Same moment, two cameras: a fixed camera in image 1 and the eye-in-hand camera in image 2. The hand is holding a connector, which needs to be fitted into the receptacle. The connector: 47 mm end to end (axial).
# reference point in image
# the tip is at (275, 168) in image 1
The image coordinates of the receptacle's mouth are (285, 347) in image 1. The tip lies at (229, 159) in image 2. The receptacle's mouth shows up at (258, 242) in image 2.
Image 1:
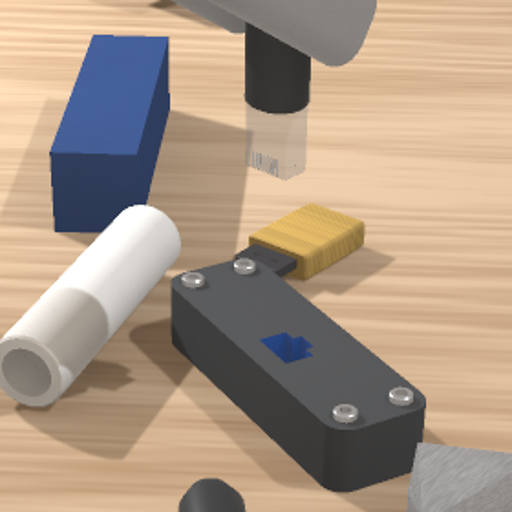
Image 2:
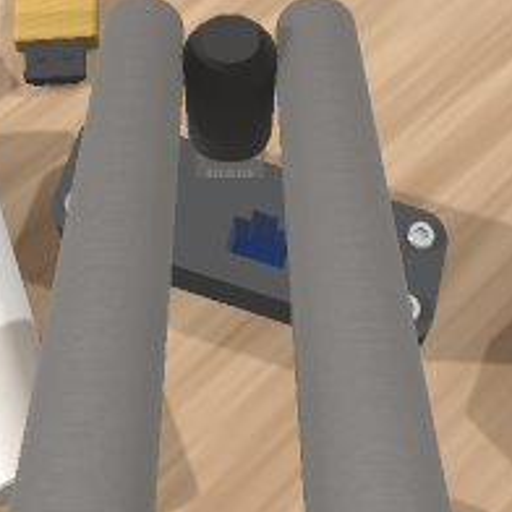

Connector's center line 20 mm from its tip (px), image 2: (229, 113)
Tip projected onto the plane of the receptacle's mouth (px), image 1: (271, 336)
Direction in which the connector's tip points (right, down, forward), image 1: [0.00, 0.80, 0.60]
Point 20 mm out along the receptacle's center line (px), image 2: (260, 208)
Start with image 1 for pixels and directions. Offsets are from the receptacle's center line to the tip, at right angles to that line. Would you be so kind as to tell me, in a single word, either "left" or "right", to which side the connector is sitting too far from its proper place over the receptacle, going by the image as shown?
left
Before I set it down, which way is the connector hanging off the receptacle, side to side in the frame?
Left
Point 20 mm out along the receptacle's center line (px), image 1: (288, 269)
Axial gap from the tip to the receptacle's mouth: 41.6 mm
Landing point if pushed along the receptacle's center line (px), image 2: (229, 235)
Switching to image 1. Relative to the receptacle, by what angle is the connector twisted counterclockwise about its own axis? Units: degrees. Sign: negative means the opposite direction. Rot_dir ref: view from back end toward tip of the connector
+17
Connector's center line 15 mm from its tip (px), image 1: (276, 102)
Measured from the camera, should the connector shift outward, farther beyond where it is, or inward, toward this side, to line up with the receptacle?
Inward
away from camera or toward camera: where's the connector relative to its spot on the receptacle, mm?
away from camera, 4.8 mm
